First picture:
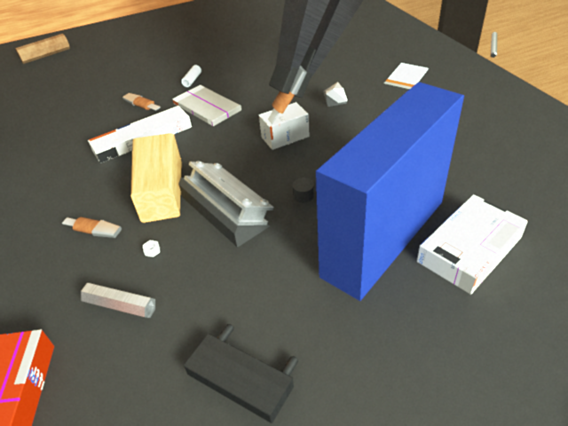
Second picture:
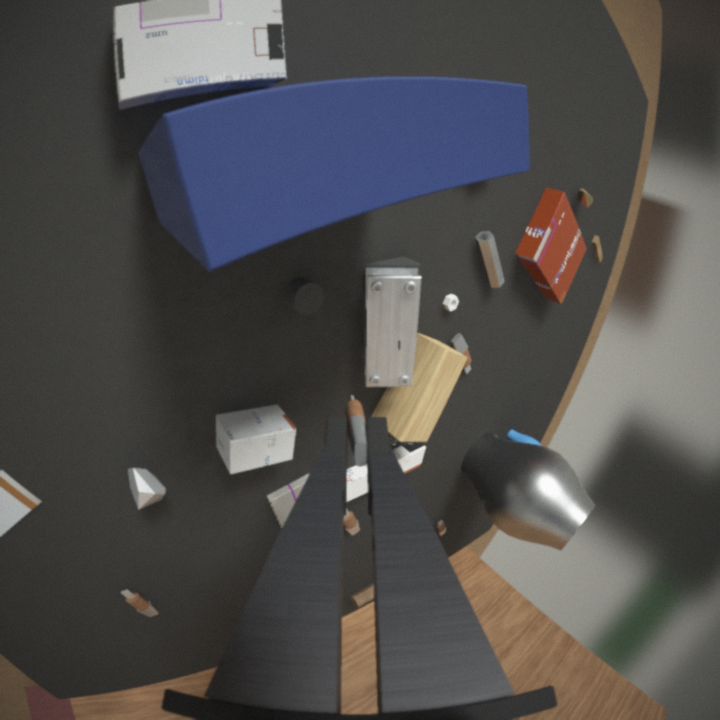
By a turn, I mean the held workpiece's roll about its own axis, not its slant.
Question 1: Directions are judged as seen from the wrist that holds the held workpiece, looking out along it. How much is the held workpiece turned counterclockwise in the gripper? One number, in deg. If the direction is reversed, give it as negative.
1
